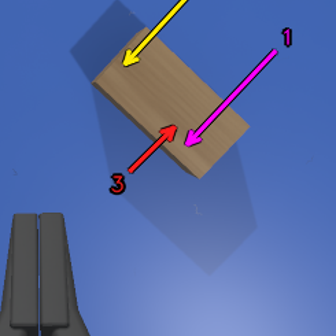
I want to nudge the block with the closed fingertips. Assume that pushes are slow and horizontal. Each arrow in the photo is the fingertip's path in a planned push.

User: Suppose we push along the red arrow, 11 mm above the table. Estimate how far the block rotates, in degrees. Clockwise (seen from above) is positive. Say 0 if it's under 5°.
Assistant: -23
